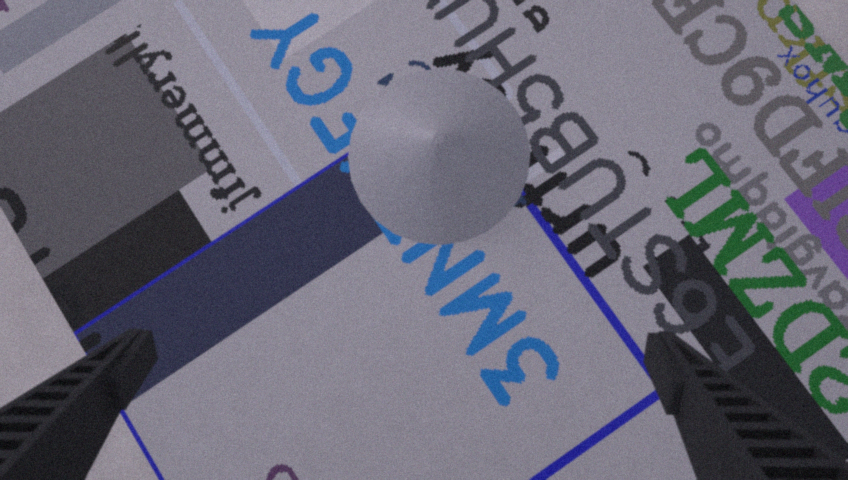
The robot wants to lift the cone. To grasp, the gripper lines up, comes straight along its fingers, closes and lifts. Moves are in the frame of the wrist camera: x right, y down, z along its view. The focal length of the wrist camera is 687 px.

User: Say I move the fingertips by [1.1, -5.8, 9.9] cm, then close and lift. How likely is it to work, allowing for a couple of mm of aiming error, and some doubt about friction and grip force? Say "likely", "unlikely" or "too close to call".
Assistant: unlikely

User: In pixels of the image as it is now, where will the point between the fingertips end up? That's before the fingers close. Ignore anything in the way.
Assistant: [438, 139]

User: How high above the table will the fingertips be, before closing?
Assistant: 2.1 cm

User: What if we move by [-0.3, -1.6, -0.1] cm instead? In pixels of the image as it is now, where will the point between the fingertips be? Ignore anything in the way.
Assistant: [385, 267]

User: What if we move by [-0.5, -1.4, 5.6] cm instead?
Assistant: [389, 267]

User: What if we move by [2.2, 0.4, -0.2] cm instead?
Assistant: [503, 365]

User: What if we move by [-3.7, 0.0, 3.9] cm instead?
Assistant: [266, 322]
